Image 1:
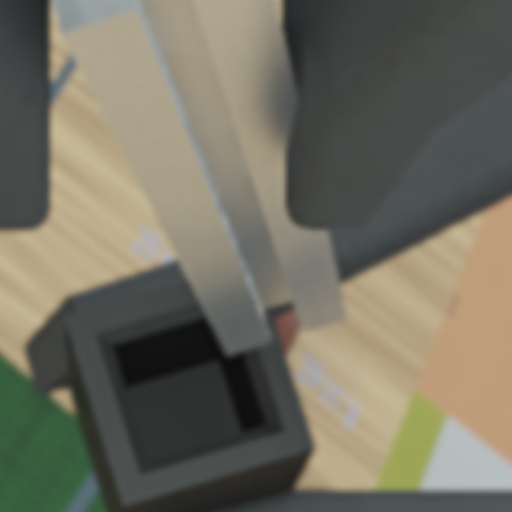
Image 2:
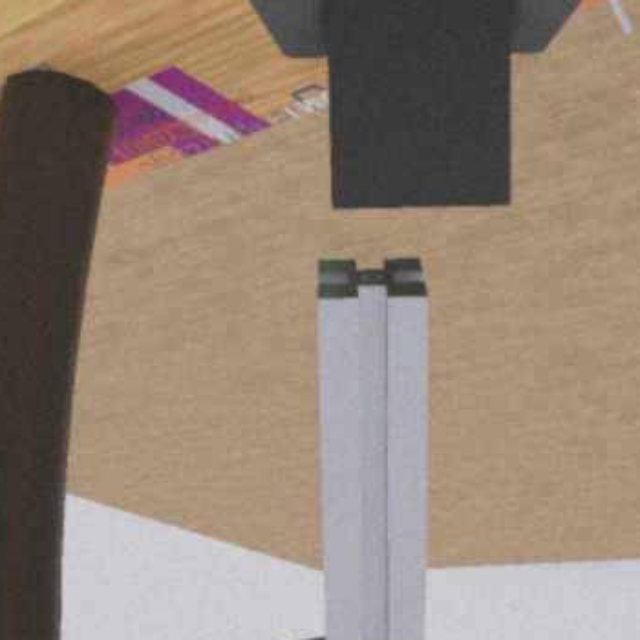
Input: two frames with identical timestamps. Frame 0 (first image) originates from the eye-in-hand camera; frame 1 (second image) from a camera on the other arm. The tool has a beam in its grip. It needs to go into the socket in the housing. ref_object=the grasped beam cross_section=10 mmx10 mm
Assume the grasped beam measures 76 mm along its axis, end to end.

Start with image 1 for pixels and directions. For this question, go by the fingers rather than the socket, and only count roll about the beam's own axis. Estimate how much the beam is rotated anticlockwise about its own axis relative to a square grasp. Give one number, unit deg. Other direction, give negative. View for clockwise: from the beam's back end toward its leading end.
15
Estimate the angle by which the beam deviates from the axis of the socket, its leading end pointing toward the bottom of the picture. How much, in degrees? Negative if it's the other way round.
-2
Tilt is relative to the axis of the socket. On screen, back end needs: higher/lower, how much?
Higher, 2°
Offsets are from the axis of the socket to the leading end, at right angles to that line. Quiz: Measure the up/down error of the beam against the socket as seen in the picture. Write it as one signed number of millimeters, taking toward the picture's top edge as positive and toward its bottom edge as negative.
+7 mm
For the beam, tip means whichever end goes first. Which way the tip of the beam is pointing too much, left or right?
It points too much to the right.
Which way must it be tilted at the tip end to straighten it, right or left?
left
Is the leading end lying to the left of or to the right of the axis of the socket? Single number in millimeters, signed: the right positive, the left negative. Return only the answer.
6
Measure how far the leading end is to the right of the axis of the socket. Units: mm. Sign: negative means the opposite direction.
6
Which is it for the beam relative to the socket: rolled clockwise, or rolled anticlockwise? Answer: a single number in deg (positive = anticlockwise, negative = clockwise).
-2
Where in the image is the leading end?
(270, 279)
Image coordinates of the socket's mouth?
(189, 382)
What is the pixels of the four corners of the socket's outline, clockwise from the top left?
(111, 341), (230, 306), (268, 422), (148, 459)
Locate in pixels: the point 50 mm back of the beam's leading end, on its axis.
(200, 82)
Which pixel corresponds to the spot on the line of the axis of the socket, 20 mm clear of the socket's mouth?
(200, 323)
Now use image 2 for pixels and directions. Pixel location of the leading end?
(370, 277)
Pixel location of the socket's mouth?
(418, 194)
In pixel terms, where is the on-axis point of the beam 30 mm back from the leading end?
(373, 552)
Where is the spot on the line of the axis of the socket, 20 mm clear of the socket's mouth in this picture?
(421, 387)
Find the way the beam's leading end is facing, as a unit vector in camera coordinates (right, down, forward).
[-0.01, -0.95, -0.32]
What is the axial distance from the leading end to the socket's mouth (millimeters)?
7 mm
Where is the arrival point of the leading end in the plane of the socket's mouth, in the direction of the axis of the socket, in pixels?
(369, 208)
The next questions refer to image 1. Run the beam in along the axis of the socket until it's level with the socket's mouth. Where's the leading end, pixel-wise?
(264, 300)
